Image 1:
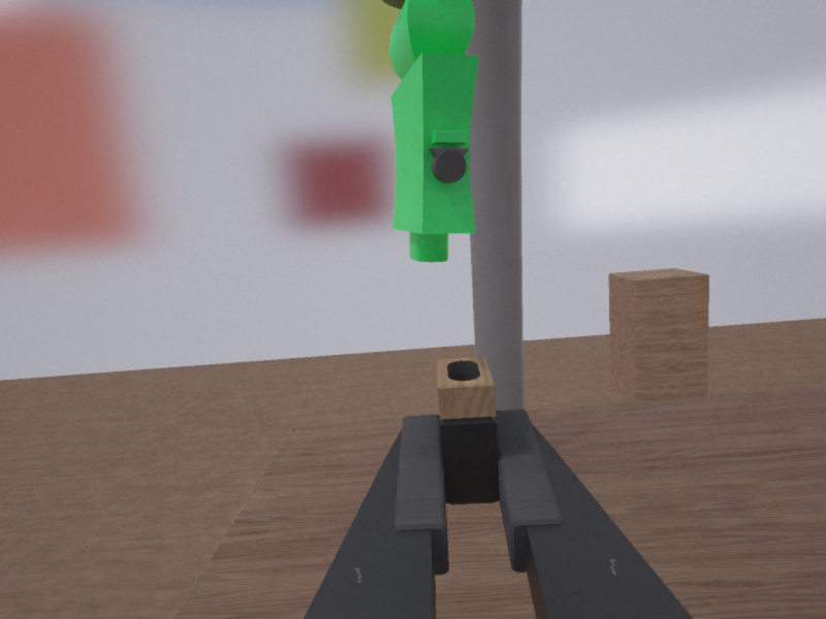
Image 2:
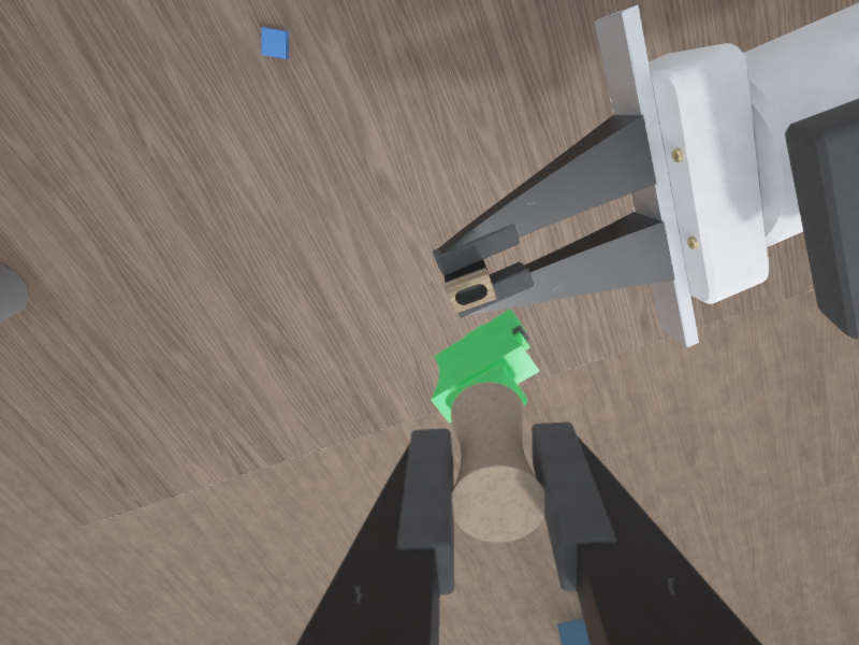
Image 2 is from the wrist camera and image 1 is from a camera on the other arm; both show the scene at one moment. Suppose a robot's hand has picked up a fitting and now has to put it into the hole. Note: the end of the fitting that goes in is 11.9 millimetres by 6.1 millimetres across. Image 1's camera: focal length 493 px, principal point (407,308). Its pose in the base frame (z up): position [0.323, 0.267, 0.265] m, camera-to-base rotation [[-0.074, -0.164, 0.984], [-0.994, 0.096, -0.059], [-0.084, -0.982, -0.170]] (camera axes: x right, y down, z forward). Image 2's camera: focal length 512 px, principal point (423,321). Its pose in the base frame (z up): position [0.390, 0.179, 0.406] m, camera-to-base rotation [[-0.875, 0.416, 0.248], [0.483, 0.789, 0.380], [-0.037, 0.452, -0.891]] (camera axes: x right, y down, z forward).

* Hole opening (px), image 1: (463,370)
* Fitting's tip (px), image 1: (428,259)
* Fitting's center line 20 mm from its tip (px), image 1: (428,151)
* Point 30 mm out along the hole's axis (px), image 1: (453,217)
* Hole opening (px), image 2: (471,294)
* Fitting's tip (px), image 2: (478,336)
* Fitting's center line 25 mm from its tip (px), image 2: (482,372)
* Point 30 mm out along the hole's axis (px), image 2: (479,332)
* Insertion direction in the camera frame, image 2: [0.00, -0.44, 0.90]
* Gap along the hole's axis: 22.4 mm
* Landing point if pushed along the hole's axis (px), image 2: (472,308)
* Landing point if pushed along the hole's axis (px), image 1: (436,369)

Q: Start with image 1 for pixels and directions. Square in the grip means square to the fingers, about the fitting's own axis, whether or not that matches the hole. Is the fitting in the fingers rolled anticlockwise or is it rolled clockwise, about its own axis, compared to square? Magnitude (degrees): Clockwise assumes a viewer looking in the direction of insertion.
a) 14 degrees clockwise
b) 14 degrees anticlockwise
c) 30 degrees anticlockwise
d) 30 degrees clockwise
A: c

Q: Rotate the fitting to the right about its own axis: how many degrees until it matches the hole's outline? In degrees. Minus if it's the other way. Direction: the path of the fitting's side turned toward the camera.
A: -14

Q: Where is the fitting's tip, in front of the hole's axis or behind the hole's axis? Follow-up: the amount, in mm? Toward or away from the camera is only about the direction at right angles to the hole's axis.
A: Behind, 1.2 mm

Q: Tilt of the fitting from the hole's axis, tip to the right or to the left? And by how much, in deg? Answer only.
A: Left, 4 degrees

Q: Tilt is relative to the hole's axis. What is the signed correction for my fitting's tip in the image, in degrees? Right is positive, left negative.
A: 4°

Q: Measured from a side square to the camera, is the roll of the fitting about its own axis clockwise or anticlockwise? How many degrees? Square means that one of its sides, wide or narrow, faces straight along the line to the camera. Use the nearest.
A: Anticlockwise, 14 degrees

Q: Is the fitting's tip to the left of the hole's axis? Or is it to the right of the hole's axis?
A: Left

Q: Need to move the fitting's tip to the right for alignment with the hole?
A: Yes

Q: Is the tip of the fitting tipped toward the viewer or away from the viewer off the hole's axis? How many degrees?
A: Toward, 1 degree

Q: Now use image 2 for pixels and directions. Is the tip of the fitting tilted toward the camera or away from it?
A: away

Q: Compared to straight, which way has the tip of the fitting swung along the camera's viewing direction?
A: Away from the camera
